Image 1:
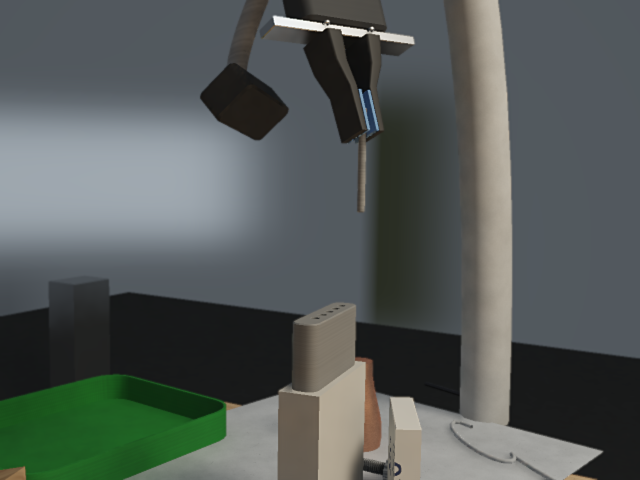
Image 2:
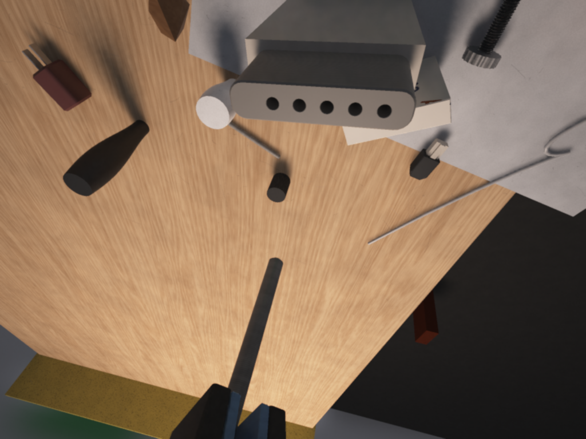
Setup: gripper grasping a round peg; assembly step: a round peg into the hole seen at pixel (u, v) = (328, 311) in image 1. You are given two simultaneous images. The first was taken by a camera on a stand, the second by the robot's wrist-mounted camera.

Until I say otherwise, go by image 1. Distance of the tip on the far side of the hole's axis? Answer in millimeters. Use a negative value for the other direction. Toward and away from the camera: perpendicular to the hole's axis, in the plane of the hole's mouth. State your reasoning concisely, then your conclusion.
Image 1: tip at (360, 212), hole at (328, 311)
Image 2: tip at (276, 260), hole at (326, 107)
Let g be the gap along the axis, d the offset away from image 1's camera, and s the offset to the right in image 1
s ≈ 18.4 mm
In image 1 it looks 59.9 mm out along the axis: 0.98 g + 0.19 d = 59.9
In image 2 it looks -2.2 mm across the axis (right is positive): 0.85 d + 0.52 s = -2.2
Solving: g = 63.8 mm, d = -13.8 mm
So: -13.8

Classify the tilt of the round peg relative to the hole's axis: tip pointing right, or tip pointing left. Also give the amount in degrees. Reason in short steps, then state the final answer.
Tip at (360, 212)
30 mm back along its center line: (361, 162)
If it were straight, that would be at (361, 162)
The difference has a component of 0.0 px left
At about 1.67 px/mm, that's 0.0 / 1.67 = 0.0 mm
Its back end leans asin(0.0 / 30) = 0° that way
So: 0°

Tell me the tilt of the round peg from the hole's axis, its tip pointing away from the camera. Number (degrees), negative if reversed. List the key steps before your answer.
If it were straight, the round peg would be seen about 87° from end-on
It's seen about 87° from end-on
Its back end leans 87 - 87 = 0°
So: 0
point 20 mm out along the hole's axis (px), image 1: (329, 280)
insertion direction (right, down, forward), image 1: [-0.02, 1.00, 0.10]
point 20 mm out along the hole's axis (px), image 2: (320, 131)
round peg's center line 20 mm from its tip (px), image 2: (259, 317)
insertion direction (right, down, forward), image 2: [0.20, -0.69, 0.69]
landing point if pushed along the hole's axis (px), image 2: (309, 152)
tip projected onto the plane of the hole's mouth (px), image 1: (358, 316)

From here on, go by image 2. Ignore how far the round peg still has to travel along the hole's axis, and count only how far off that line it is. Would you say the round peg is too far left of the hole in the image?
Yes
